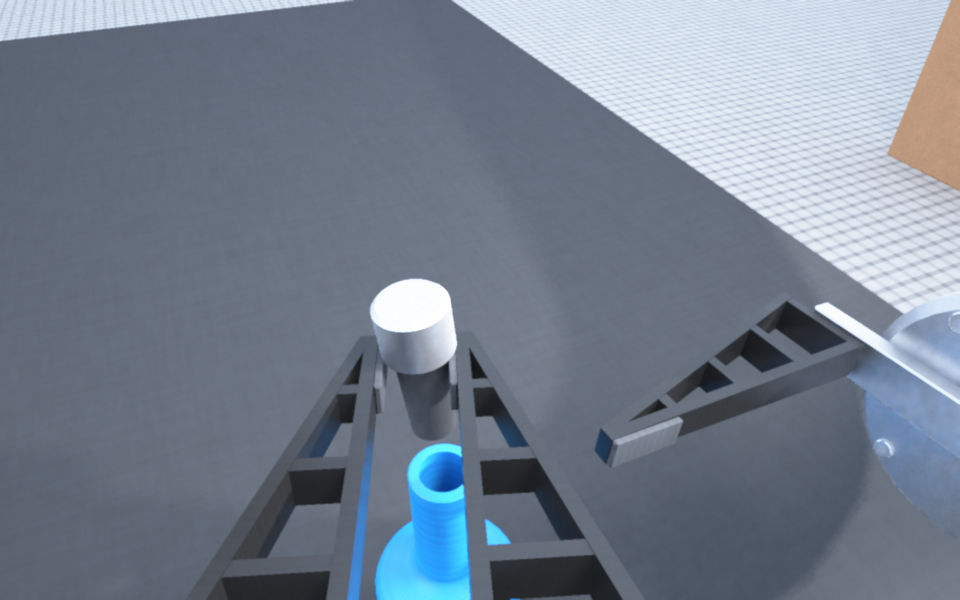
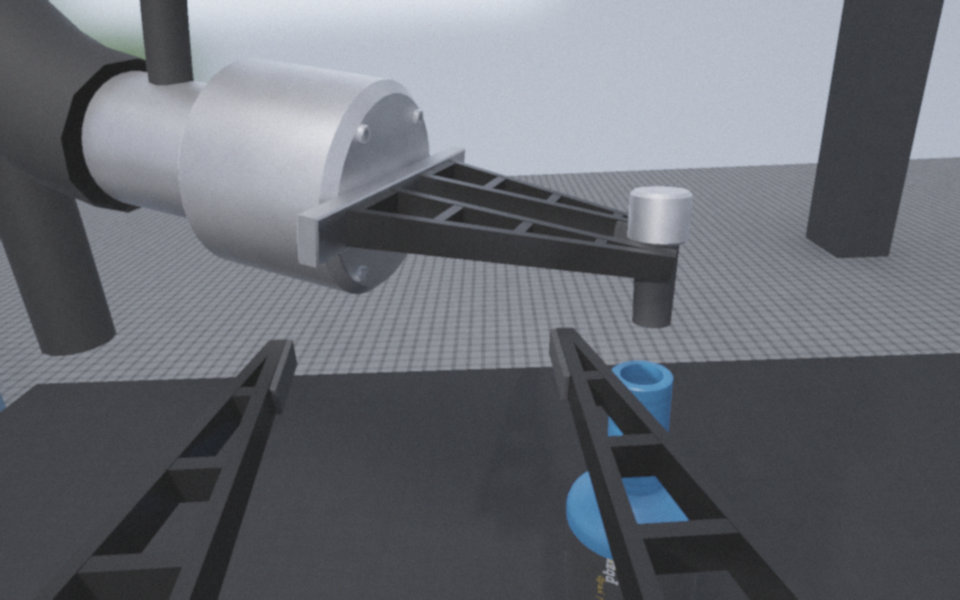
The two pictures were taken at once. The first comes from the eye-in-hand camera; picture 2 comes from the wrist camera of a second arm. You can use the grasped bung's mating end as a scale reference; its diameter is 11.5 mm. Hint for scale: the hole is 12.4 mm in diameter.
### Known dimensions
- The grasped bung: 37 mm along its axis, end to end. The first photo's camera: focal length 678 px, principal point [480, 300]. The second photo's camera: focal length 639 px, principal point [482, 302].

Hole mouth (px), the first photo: [443, 471]
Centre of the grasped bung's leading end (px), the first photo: [434, 422]
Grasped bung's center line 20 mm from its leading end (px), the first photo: [421, 362]
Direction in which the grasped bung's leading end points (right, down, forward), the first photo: [0.09, 0.77, 0.63]
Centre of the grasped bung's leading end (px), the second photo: [651, 321]
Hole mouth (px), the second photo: [641, 374]
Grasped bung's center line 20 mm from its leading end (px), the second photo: [656, 253]
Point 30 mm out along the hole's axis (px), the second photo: [647, 278]
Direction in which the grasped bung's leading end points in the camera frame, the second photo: [0.01, 0.95, 0.31]
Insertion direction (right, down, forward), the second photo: [0.04, 0.92, 0.39]
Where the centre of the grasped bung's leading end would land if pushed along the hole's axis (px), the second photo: [648, 372]
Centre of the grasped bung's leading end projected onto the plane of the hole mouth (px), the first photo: [436, 466]
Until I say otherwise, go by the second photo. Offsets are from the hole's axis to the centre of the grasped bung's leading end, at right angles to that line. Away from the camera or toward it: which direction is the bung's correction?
Toward the camera.
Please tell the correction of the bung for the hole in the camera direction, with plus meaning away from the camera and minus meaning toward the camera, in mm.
-1.5 mm
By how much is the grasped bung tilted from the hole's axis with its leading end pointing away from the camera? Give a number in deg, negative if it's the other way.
-5
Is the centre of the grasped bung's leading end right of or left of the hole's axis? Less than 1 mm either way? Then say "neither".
Right
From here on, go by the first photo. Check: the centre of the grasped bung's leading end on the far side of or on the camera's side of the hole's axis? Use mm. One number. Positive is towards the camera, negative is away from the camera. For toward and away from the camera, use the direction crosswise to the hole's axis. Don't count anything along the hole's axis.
-1.7
